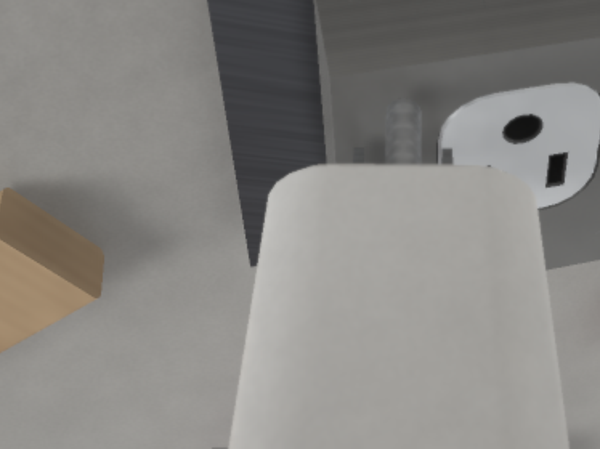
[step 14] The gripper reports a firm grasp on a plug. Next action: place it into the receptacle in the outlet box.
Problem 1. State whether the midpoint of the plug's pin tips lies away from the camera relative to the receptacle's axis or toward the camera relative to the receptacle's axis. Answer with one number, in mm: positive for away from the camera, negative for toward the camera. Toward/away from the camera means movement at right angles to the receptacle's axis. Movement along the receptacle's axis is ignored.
-16
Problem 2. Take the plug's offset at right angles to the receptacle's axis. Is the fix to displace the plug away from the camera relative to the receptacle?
Yes
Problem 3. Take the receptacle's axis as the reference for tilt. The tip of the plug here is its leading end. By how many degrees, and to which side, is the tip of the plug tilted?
11° to the right
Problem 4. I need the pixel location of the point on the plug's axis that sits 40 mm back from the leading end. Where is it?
(399, 430)
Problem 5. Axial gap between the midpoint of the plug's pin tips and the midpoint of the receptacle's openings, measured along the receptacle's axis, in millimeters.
2 mm
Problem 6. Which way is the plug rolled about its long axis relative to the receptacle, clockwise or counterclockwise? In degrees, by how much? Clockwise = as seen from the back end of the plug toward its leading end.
clockwise, 1°
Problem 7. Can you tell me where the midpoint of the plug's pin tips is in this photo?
(403, 136)
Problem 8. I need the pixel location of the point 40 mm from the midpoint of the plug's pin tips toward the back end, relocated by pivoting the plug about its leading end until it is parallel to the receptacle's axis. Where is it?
(474, 422)
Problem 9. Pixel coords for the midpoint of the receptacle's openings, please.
(520, 155)
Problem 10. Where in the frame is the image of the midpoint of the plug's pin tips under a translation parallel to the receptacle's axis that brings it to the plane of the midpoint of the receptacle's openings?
(400, 123)
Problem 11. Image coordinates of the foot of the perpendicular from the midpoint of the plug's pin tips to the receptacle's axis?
(525, 167)
